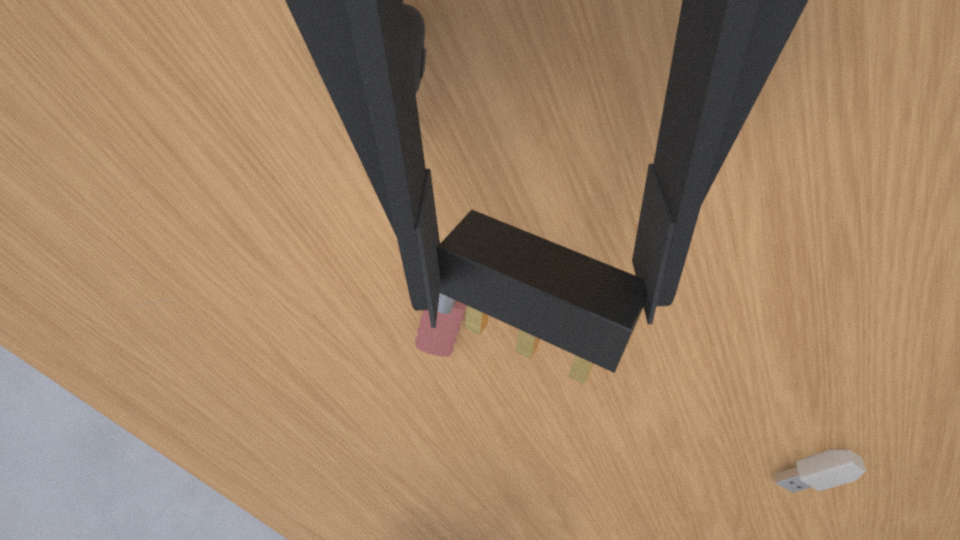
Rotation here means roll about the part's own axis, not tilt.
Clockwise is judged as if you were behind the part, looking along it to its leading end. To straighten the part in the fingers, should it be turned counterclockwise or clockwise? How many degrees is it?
Counterclockwise, 27.1°
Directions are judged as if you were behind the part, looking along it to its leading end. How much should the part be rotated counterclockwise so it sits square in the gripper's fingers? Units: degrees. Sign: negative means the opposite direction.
+27.1
